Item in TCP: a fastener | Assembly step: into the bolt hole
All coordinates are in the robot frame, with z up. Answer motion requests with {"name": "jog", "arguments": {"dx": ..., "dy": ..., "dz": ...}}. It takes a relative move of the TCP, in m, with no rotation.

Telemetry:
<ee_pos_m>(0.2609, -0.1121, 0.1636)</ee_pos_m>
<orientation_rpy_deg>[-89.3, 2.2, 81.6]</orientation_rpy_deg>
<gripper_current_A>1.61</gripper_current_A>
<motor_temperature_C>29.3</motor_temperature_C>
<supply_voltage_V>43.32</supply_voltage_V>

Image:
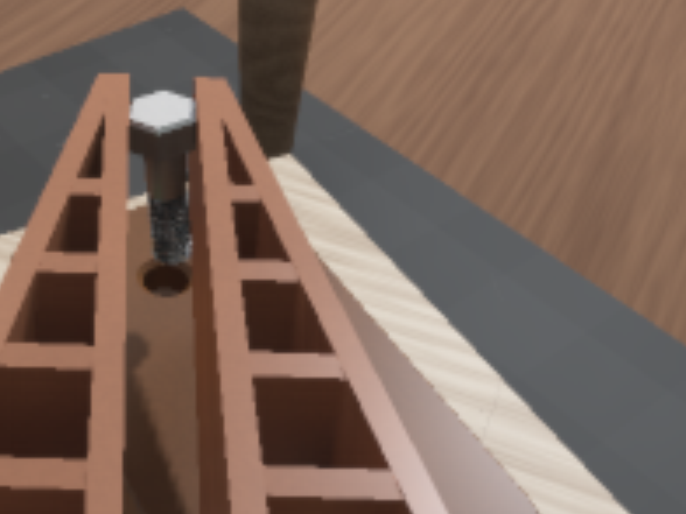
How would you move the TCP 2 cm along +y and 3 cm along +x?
{"name": "jog", "arguments": {"dx": 0.0300, "dy": 0.0200, "dz": 0.0000}}
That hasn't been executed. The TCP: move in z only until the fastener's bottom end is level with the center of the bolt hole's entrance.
{"name": "jog", "arguments": {"dx": 0.0000, "dy": 0.0000, "dz": -0.0076}}
